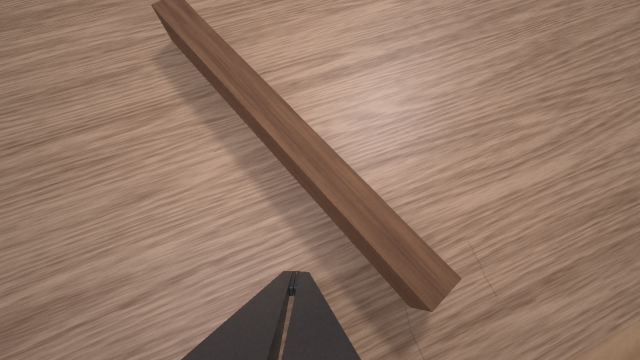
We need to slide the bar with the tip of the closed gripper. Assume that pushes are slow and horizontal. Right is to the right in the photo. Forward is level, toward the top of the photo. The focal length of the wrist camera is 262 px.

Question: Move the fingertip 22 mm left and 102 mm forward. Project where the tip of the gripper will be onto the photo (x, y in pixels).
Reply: (267, 106)

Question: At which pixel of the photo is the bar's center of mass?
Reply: (275, 126)

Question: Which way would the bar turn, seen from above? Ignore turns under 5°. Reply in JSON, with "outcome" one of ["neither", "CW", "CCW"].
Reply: {"outcome": "neither"}
